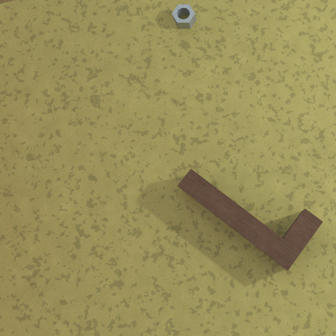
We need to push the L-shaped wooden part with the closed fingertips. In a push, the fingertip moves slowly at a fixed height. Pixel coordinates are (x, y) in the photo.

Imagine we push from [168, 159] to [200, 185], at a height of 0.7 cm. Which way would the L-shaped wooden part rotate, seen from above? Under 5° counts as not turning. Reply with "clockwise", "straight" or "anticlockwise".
straight
